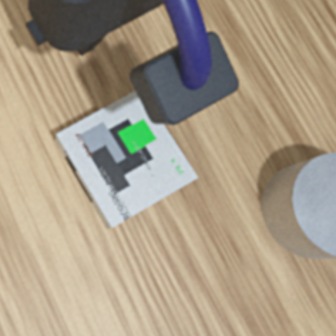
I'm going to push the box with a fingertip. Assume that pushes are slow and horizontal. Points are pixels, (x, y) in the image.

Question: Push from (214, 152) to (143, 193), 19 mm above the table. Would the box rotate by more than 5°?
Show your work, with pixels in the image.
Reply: In the image, it goes mostly left.
The center of mass is at (123, 158).
The push's line passes below the center of mass.
Pushing left, below the center of mass, turns it clockwise.
Answer: Yes.
